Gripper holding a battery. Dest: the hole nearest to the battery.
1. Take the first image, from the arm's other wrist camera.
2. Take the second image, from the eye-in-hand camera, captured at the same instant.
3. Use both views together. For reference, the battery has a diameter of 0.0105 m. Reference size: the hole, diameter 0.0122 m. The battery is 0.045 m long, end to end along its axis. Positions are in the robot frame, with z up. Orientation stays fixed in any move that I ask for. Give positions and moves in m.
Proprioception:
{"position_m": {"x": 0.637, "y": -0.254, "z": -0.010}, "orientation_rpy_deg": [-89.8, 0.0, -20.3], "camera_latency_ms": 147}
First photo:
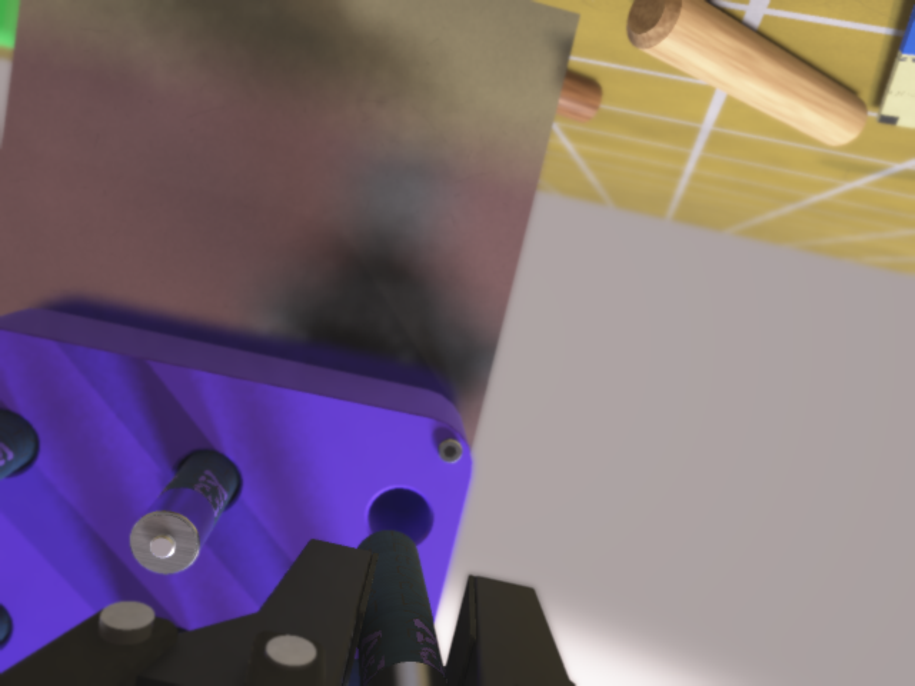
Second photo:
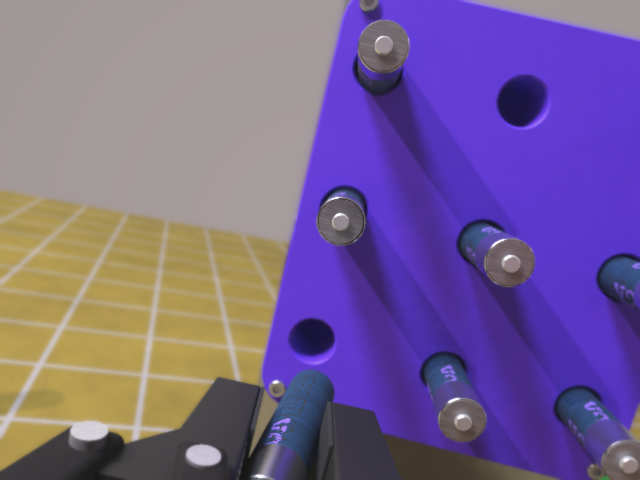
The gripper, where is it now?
{"x": 0.637, "y": -0.254, "z": -0.010}
